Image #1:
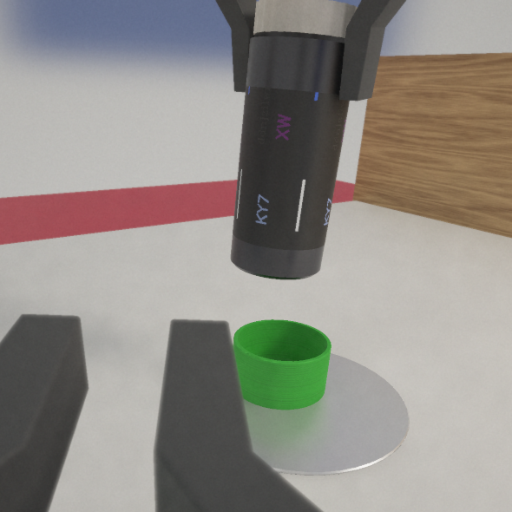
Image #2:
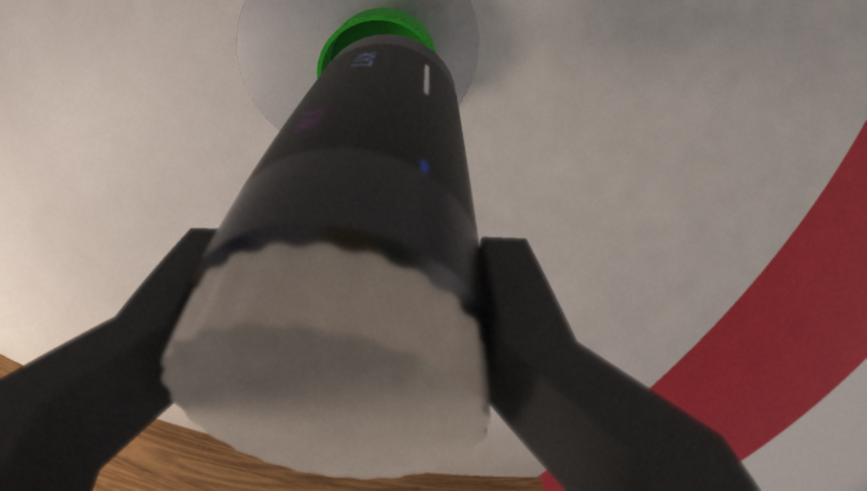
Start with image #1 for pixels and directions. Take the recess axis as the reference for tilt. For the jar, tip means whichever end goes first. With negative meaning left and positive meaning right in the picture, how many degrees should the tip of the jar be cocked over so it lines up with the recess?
2.6°
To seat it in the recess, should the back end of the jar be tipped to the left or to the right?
left
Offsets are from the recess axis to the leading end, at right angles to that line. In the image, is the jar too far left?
Yes
